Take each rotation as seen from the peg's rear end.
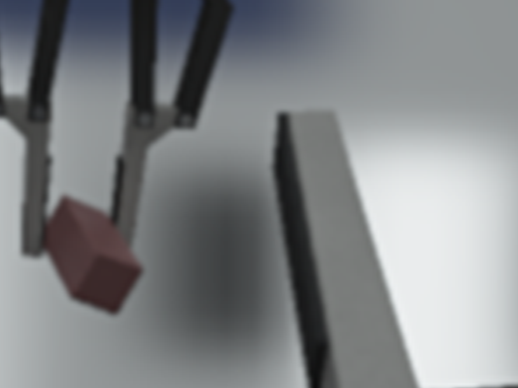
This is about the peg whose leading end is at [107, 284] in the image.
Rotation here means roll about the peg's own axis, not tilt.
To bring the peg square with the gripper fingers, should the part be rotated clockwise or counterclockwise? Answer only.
Clockwise
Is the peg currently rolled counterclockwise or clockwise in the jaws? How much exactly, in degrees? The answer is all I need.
23.8° counterclockwise
